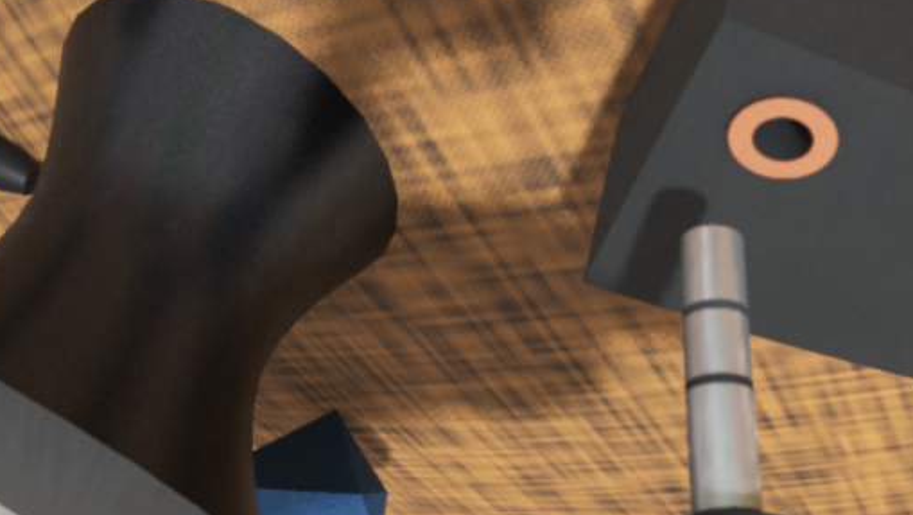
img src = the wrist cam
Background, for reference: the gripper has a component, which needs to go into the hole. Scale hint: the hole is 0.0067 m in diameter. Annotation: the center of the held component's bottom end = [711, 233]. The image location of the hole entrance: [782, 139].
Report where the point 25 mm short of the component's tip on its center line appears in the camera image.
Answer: [724, 471]

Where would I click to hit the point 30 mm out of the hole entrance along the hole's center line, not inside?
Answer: [774, 381]

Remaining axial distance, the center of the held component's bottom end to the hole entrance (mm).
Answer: 10 mm

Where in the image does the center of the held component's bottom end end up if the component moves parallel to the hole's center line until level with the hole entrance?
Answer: [719, 162]

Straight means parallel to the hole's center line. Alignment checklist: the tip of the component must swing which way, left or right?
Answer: right

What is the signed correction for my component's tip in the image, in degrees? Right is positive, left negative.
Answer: 7°

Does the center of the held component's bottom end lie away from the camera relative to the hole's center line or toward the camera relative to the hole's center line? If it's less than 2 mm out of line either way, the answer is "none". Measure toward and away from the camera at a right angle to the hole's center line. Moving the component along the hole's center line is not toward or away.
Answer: away

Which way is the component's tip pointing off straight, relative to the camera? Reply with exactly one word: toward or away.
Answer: toward

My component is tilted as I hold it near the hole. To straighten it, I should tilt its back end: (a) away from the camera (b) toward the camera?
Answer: b
